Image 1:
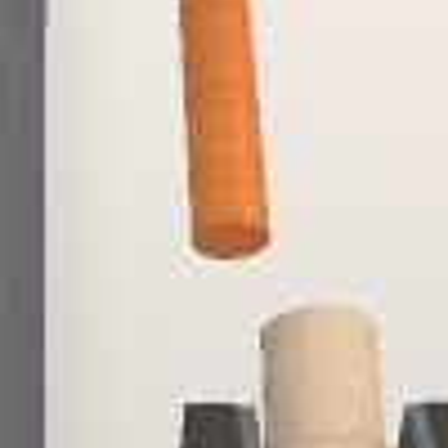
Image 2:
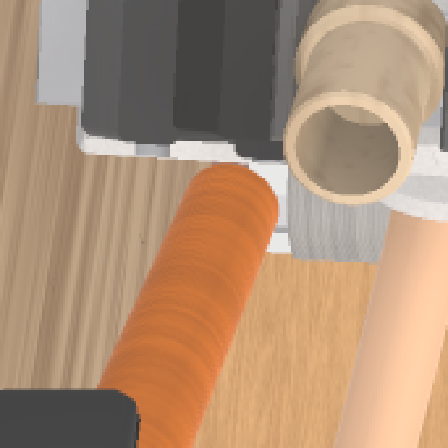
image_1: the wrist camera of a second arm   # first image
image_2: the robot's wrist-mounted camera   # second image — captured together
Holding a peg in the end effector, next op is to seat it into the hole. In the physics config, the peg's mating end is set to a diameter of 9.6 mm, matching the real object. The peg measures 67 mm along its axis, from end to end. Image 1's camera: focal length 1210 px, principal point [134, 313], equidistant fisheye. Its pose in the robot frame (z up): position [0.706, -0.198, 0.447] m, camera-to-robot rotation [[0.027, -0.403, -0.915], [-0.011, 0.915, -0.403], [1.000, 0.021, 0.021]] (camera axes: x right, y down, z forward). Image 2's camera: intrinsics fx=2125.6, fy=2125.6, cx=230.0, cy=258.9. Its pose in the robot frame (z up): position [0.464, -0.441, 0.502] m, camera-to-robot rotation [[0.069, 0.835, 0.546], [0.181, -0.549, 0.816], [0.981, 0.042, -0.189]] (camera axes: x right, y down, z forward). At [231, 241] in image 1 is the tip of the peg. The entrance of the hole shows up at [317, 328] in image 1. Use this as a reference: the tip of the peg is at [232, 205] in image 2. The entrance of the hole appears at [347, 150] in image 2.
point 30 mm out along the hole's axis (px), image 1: [302, 115]
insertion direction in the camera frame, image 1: [0.00, 0.92, -0.40]
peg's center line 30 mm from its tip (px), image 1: [216, 43]
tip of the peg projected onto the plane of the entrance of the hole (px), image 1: [234, 327]
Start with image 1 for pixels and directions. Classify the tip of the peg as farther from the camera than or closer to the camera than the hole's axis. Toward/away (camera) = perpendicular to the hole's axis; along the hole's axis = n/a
closer
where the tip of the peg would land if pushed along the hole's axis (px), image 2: [252, 148]
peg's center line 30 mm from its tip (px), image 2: [158, 381]
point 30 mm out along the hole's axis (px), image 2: [299, 316]
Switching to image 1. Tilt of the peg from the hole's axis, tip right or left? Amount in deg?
right, 1°
